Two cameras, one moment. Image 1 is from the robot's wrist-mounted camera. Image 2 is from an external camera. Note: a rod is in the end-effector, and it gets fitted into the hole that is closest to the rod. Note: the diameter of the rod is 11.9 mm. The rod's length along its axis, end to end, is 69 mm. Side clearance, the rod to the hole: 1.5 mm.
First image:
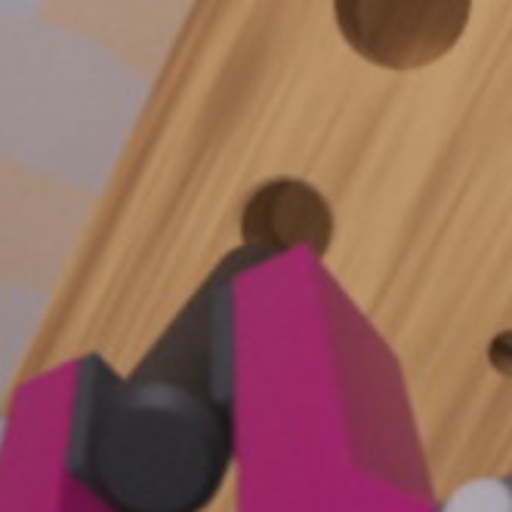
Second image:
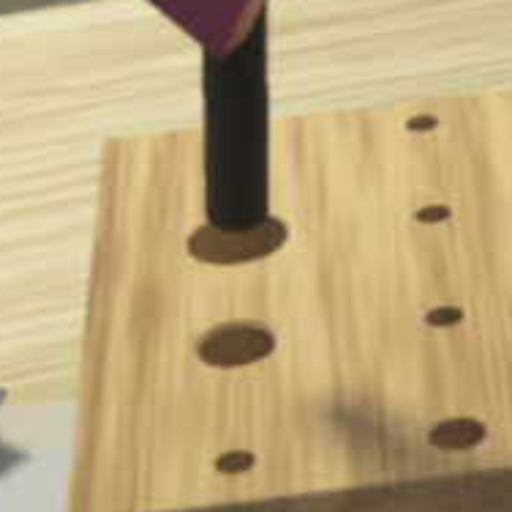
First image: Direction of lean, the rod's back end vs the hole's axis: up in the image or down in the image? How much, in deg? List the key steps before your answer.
Tip at (256, 284)
50 mm back along its center line: (193, 391)
If it were straight, that would be at (133, 353)
The difference has a component of 35.3 px down in the image
At about 10.21 px/mm, that's 35.3 / 10.21 = 3.5 mm
Its back end leans asin(3.5 / 50) = 4° that way, so its tip points up in the image
Answer: Down, 4 deg
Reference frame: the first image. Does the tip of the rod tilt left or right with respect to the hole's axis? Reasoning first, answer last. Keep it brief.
Tip at (256, 284)
50 mm back along its center line: (193, 391)
If it were straight, that would be at (133, 353)
The difference has a component of 57.9 px right
At about 9.89 px/mm, that's 57.9 / 9.89 = 5.9 mm
Its back end leans asin(5.9 / 50) = 7° that way, so its tip points left
Answer: Left
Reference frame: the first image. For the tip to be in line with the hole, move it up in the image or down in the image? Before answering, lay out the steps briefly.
Tip at (256, 284), hole at (284, 228)
Gap along the axis ≈ 28.0 mm
Pushed straight in, it lands at (298, 260)
Its miss has a component of 31.1 px down in the image
Scale that way ≈ 6.28 px/mm
Offset = 31.1 / 6.28 = 5.0 mm
Answer: Up
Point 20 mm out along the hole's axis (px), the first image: (254, 241)
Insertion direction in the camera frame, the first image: [0.26, -0.05, 0.96]
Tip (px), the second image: (237, 221)
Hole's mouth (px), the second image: (236, 343)
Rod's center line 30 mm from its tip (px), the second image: (235, 74)
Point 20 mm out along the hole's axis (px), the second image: (220, 252)
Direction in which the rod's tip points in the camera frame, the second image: [-0.04, 0.87, 0.50]
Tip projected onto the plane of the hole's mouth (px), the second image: (258, 349)
